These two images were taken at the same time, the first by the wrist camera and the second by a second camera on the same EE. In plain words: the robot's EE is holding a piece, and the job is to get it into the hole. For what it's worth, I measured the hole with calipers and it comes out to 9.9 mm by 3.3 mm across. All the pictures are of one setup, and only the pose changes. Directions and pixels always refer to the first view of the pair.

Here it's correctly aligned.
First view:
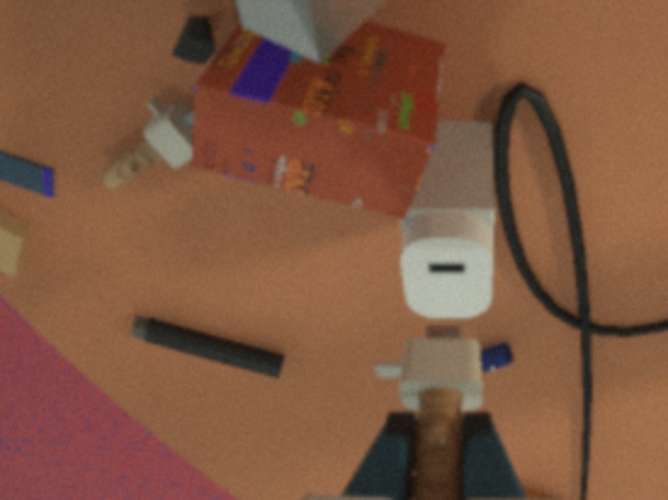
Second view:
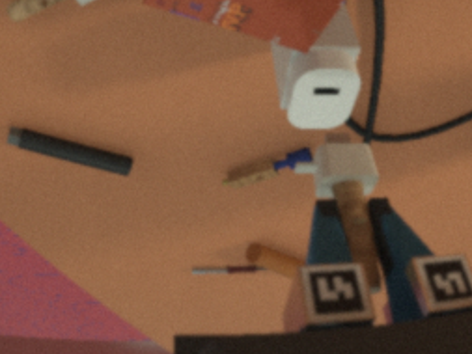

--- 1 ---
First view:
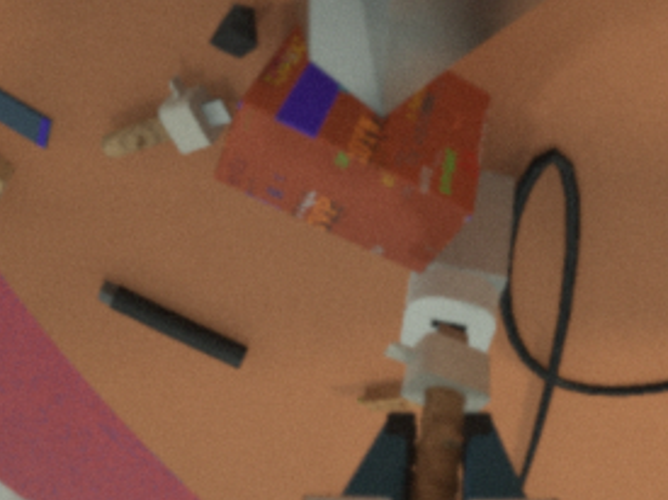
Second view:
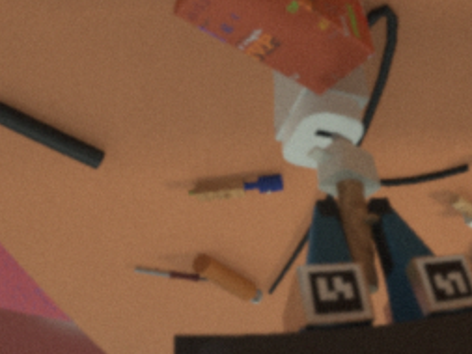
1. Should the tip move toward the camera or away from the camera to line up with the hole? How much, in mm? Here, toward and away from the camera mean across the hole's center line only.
away, 9.2 mm
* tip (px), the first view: (452, 330)
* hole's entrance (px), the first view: (448, 326)
